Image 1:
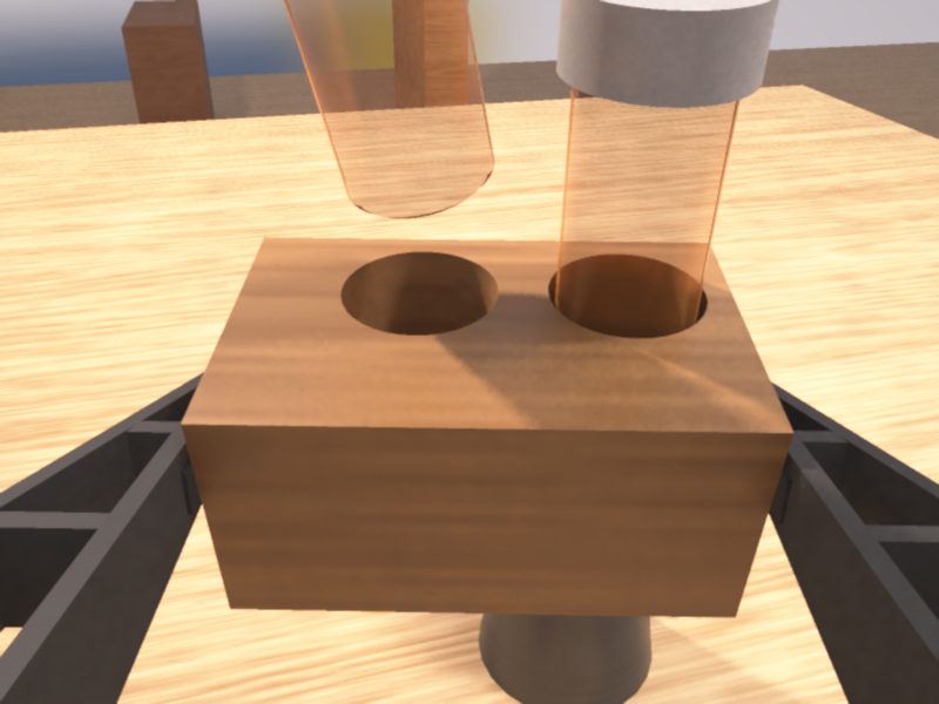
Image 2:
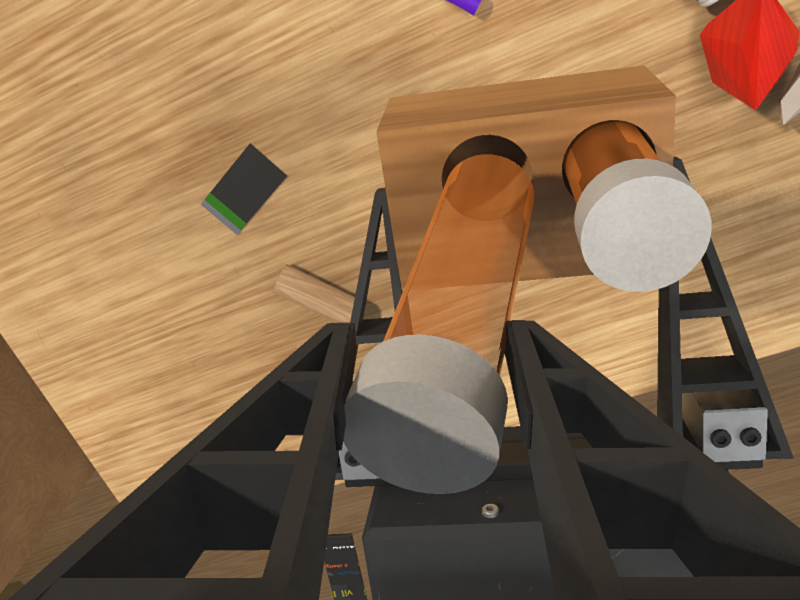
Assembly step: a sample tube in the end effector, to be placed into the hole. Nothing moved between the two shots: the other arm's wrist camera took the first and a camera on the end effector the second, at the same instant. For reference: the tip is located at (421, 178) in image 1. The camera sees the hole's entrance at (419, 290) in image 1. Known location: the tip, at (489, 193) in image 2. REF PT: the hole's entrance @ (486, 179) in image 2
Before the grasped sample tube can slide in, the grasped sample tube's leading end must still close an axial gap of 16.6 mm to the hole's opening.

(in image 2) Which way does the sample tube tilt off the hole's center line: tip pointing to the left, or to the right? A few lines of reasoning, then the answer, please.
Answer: Tip at (489, 193)
50 mm back along its center line: (449, 329)
If it were straight, that would be at (496, 296)
The difference has a component of 49.1 px to the left
At about 5.68 px/mm, that's 49.1 / 5.68 = 8.6 mm
Its rear end leans asin(8.6 / 50) = 10° that way, so its tip points to the right
Answer: Right
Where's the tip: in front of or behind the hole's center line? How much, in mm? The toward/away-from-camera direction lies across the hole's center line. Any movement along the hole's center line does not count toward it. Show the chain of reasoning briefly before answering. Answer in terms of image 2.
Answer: Image 2: tip at (489, 193), hole at (486, 179)
Image 1: tip at (421, 178), hole at (419, 290)
Let g be the gap along the axis, d the offset away from image 2's camera, and s the offset to the right in image 2
s ≈ 0.5 mm
In image 2 it looks 3.3 mm out along the axis: 0.34 g + 0.94 d = 3.3
In image 1 it looks 15.4 mm out along the axis: 0.85 g - 0.53 d - 0.06 s = 15.4
Solving: g = 16.6 mm, d = -2.5 mm
Answer: In front, 2.5 mm
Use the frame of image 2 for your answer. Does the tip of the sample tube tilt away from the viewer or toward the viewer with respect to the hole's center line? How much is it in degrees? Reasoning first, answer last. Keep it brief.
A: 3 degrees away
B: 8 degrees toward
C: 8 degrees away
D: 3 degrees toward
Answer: Tip at (489, 193)
50 mm back along its center line: (449, 329)
If it were straight, that would be at (496, 296)
The difference has a component of 33.3 px away from the viewer
At about 4.88 px/mm, that's 33.3 / 4.88 = 6.8 mm
Its rear end leans asin(6.8 / 50) = 8° that way, so its tip points toward the viewer
Answer: B
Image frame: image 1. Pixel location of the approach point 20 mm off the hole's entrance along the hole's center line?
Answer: (415, 162)
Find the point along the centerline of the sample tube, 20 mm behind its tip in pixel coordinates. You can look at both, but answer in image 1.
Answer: (386, 38)
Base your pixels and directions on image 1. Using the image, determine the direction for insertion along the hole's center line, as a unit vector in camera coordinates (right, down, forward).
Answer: [0.00, 0.81, 0.59]
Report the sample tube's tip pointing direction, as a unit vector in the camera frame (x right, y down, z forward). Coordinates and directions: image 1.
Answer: [0.17, 0.71, 0.68]
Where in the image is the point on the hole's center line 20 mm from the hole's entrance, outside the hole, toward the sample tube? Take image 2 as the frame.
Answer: (488, 208)
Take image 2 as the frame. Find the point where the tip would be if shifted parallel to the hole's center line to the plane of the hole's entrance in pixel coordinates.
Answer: (488, 169)
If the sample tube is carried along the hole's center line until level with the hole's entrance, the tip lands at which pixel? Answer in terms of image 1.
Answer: (424, 281)
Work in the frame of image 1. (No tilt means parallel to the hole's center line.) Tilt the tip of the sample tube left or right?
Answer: Left
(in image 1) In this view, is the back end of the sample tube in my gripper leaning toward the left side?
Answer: Yes
